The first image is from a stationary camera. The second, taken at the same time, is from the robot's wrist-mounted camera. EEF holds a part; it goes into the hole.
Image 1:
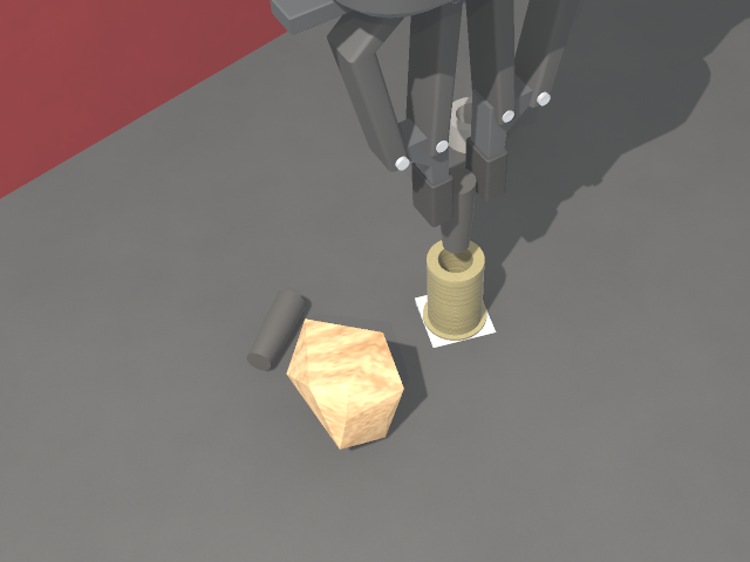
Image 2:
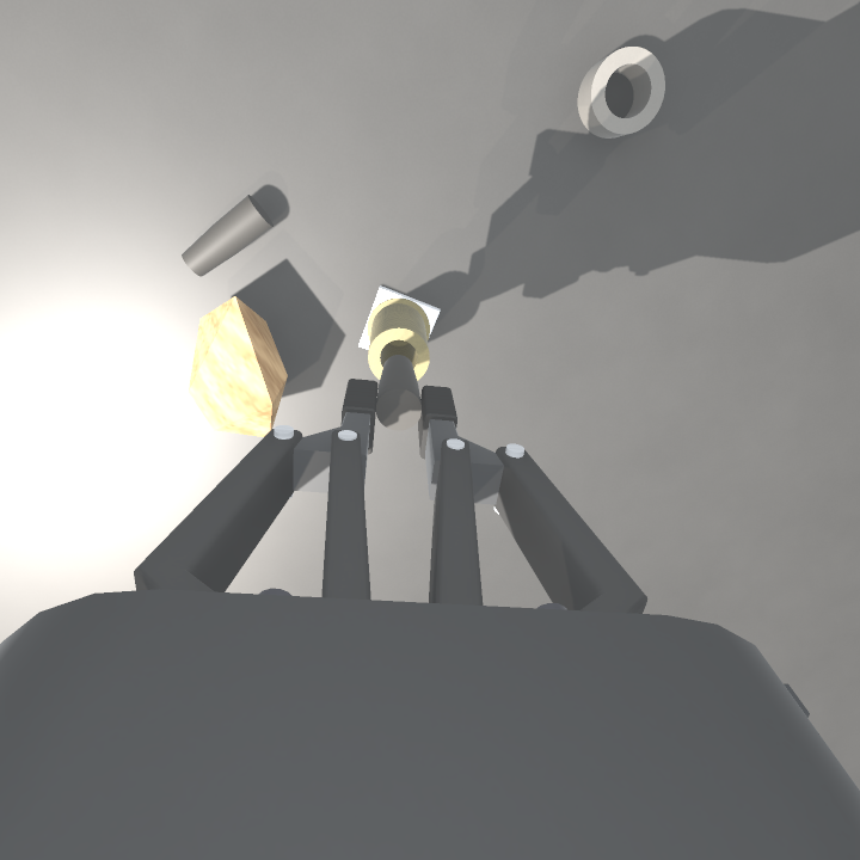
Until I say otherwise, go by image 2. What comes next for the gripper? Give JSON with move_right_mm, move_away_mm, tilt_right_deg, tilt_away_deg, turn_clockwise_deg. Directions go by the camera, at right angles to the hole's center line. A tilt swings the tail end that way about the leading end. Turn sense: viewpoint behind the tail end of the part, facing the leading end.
{"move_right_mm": 0.3, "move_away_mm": -0.3, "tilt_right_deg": 0, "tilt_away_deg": 0, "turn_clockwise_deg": 0}
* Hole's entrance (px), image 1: (455, 259)
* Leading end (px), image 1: (455, 243)
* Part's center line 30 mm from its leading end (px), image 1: (456, 189)
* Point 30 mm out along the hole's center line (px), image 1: (456, 207)
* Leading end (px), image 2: (398, 368)
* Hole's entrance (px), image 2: (398, 358)
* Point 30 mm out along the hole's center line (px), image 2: (399, 389)
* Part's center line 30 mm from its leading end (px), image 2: (398, 403)
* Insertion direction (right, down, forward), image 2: [-0.05, -0.46, 0.89]
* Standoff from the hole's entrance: 10.3 mm
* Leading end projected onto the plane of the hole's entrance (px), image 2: (398, 359)
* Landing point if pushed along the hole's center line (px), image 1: (455, 260)
